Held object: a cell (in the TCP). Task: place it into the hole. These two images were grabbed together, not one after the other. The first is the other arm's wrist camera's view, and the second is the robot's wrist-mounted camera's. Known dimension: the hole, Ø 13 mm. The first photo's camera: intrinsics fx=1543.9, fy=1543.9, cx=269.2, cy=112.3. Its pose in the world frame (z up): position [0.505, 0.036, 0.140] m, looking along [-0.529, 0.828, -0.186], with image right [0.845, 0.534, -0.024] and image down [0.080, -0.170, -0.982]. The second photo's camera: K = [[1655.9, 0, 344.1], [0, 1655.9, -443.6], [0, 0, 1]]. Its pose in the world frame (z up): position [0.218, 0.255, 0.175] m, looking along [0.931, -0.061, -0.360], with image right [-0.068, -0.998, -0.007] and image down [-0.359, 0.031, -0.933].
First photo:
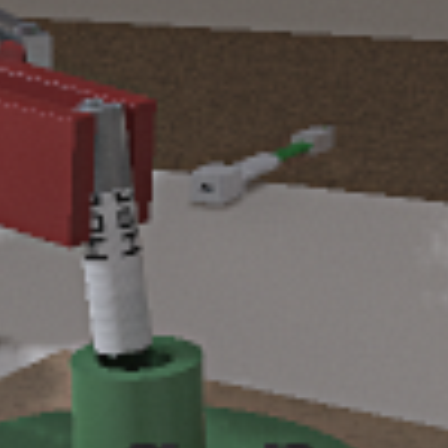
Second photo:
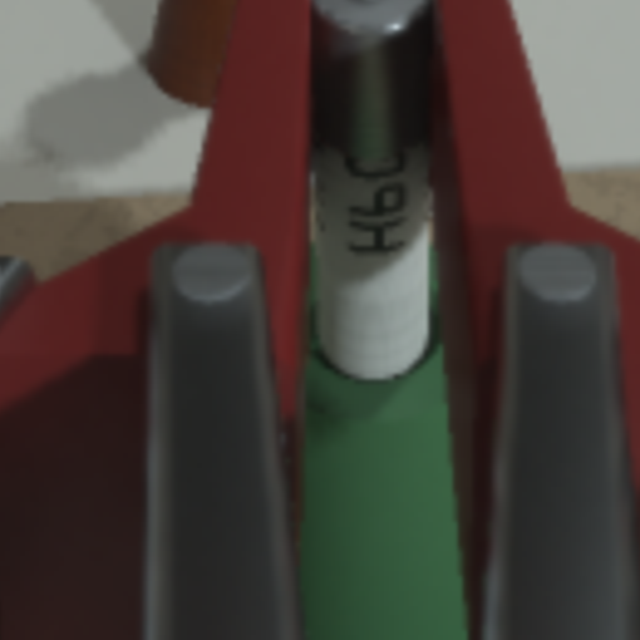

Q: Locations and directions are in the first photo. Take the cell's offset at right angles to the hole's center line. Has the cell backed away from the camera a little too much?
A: Yes

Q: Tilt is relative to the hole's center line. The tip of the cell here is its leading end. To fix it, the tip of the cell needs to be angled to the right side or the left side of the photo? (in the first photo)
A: It needs to be angled to the left side.

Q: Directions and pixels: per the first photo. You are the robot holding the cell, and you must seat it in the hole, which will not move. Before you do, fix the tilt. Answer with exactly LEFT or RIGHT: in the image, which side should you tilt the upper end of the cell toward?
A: RIGHT

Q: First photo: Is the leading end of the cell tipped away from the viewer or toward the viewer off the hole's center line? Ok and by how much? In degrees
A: 4.9° toward

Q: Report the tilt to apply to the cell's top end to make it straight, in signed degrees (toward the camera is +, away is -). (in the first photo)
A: +4.9°

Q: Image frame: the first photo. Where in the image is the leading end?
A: (124, 347)

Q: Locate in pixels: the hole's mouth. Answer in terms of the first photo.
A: (136, 356)

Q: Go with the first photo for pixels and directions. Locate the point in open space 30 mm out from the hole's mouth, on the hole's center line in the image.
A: (130, 193)

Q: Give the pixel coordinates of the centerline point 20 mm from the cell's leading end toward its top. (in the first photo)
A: (110, 238)

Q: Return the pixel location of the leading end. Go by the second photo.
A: (373, 332)

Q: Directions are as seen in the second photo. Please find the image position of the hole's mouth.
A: (371, 319)

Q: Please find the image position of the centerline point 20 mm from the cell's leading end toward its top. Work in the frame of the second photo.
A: (372, 186)

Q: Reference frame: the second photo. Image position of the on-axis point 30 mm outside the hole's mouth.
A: (370, 68)

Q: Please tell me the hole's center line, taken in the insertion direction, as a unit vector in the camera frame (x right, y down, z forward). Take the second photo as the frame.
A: [0.01, 0.93, 0.36]

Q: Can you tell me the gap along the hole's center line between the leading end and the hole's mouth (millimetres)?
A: 1.2

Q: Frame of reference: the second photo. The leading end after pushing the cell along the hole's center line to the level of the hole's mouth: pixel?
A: (373, 342)

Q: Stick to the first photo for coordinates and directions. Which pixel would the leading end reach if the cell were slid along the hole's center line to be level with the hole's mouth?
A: (124, 353)
